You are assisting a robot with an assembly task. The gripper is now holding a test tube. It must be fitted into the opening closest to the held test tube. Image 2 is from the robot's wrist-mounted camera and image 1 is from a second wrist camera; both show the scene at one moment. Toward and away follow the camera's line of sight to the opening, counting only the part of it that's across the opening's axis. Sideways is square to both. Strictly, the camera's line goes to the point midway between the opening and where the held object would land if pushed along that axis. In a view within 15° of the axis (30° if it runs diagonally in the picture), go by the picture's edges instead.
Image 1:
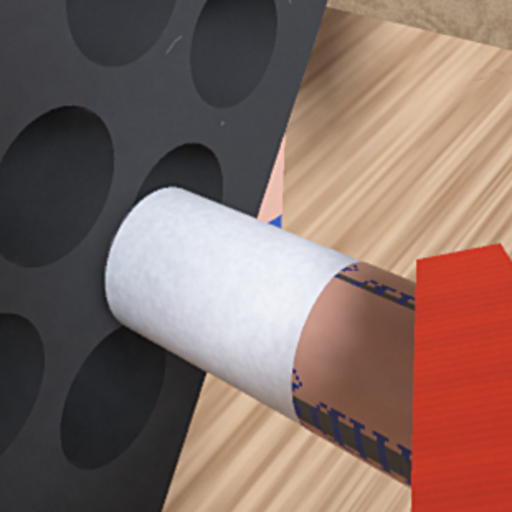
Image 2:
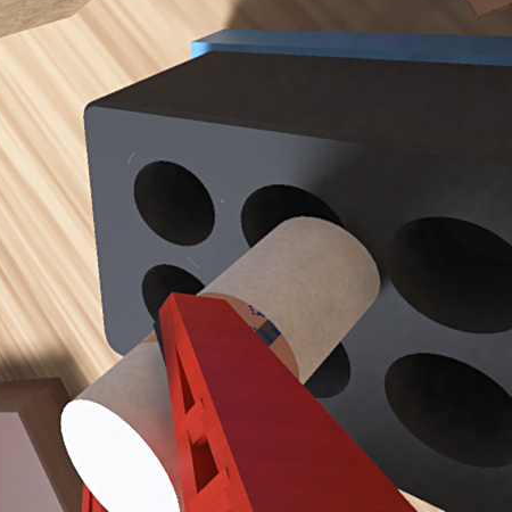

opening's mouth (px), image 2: x=291, y=233

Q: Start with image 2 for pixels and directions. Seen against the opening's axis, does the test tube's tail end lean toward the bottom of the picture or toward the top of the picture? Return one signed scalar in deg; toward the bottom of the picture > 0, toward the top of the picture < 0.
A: +0.4

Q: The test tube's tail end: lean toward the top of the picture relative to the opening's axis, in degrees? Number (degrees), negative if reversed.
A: -0.4
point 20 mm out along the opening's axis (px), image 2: x=221, y=294
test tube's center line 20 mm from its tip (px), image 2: x=251, y=334
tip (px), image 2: x=324, y=261
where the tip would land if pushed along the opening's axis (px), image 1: x=147, y=252
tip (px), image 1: x=151, y=254
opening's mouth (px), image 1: x=177, y=212

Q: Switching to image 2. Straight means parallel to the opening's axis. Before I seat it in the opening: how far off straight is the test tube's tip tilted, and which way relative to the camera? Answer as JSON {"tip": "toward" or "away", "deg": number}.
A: {"tip": "toward", "deg": 3.5}

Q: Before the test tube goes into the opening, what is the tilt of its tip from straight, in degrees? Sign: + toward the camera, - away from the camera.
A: +3.5°
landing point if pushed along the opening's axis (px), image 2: x=326, y=260
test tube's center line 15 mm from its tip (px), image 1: x=266, y=309
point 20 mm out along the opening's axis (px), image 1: x=339, y=287
